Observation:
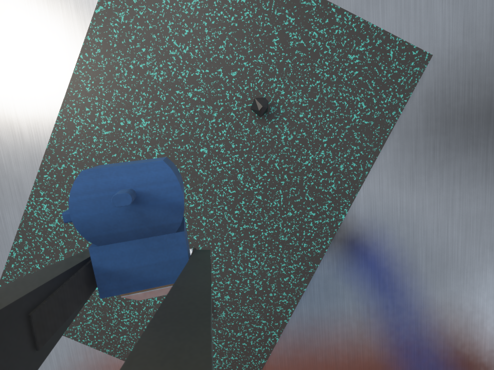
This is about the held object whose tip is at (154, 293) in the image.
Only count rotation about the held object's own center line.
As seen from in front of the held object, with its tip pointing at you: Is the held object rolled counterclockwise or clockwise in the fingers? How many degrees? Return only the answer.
clockwise, 13°
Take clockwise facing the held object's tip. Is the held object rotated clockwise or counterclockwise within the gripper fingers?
clockwise
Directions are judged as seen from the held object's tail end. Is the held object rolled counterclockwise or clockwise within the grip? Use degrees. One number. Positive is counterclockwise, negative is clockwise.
13
